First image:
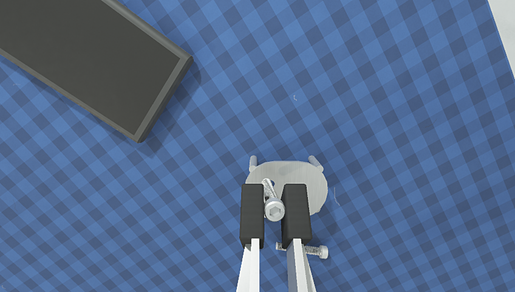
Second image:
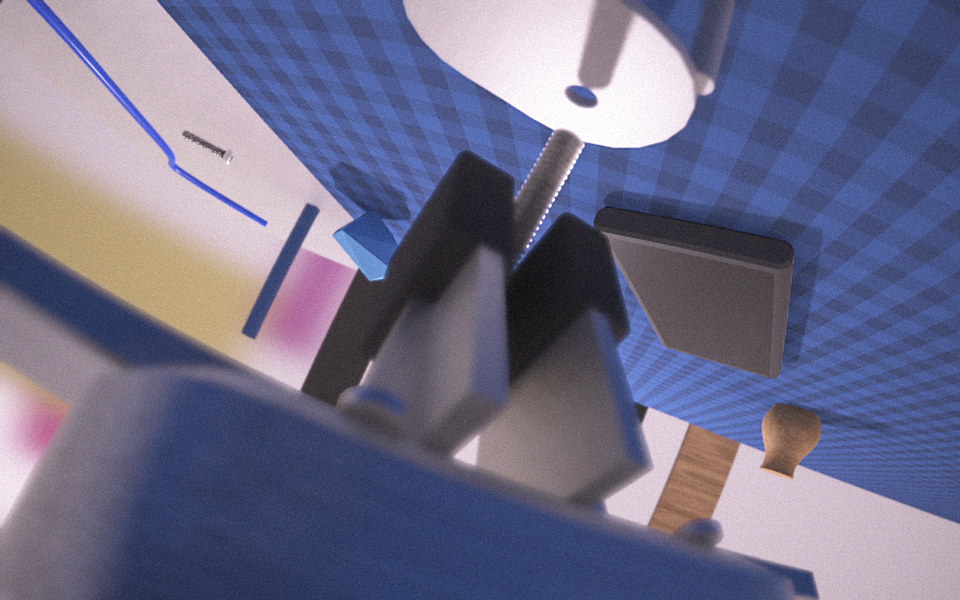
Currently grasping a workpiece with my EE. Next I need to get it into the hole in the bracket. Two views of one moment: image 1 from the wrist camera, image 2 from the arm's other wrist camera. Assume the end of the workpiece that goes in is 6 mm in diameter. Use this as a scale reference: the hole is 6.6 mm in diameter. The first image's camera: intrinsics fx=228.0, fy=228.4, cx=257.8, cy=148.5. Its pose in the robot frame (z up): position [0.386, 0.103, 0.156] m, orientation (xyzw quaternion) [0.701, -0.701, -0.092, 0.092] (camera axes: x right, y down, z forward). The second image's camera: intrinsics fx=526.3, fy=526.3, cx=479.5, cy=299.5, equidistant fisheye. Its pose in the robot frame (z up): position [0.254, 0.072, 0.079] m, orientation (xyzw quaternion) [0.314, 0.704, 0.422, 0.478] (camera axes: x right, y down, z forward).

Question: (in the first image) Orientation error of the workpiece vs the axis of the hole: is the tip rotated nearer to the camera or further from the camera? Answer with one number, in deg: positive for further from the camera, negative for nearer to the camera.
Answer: +5
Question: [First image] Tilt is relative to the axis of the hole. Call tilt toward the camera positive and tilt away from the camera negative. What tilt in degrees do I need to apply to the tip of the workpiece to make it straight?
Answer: +5°
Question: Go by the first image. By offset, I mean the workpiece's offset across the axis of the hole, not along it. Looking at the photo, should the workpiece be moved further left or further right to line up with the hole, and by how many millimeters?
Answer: Further right, 1.9 mm
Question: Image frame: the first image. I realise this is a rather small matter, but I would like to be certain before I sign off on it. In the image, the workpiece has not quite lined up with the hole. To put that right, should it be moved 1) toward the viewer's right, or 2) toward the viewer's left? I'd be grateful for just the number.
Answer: 1
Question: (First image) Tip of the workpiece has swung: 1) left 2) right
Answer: 1
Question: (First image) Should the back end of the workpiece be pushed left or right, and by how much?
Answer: Left, 4°
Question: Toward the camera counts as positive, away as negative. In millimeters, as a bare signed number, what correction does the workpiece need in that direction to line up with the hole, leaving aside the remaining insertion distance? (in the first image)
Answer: -4.2
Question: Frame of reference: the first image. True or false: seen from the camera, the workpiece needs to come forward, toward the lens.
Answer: False
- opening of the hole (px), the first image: x=269, y=184
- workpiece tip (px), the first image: x=266, y=182
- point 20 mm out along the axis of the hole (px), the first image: x=271, y=200
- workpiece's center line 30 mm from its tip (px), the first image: x=272, y=203
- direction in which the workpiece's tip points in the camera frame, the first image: [-0.06, -0.16, 0.98]
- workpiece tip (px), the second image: x=569, y=137
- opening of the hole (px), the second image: x=581, y=97
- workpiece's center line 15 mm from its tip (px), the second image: x=530, y=206
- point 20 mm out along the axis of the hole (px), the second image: x=539, y=190
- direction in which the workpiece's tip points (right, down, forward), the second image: [0.49, -0.87, 0.11]
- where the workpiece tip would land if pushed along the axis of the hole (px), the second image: x=580, y=112
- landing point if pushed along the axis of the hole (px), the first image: x=266, y=179
